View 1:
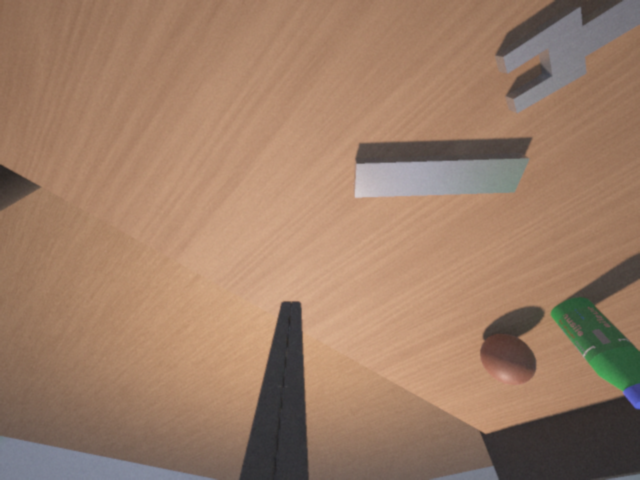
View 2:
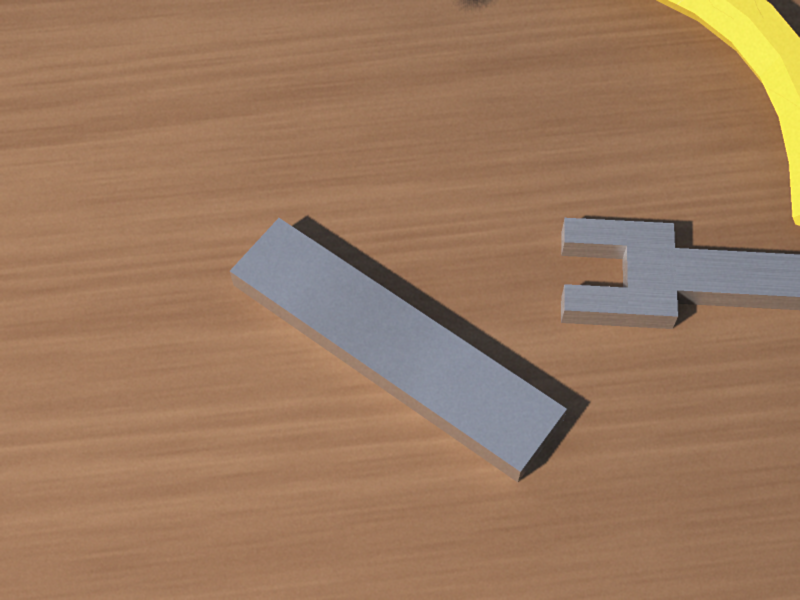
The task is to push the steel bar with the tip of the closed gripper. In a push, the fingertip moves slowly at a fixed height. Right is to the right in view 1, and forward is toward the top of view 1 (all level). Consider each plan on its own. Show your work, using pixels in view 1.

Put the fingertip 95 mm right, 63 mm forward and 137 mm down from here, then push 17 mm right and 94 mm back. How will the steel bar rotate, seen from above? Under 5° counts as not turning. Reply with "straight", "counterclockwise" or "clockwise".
Center of mass: (436, 175)
Path: (432, 99) to (425, 210)
Looking along the push, its line passes 7 mm right of the center of mass.
Pushing on the right turns it counterclockwise.
Answer: counterclockwise

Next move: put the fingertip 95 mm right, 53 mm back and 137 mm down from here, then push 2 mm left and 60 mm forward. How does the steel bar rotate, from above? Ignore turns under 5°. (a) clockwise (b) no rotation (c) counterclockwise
Center of mass: (436, 175)
Path: (402, 229) to (412, 172)
Looking along the push, its line passes 21 mm left of the center of mass.
Pushing on the left turns it clockwise.
Answer: a

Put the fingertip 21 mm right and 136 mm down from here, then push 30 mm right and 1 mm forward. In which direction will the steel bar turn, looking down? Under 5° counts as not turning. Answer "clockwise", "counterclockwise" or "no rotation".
Center of mass: (436, 175)
Path: (328, 179) to (363, 178)
The line of the push goes through the center of mass.
That leaves almost no lever to turn it.
Answer: no rotation

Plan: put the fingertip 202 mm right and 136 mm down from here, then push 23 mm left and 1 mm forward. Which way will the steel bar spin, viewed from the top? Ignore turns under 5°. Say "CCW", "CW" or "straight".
Center of mass: (436, 175)
Path: (537, 179) to (511, 178)
The line of the push goes through the center of mass.
That leaves almost no lever to turn it.
Answer: straight

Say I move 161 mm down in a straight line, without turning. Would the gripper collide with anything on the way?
Path of the gripper's tip: (292, 308) to (304, 168)
Height above the table: 143 mm to -17 mm
After 144 mm, a finger hits the table at (307, 170).
Answer: Yes.
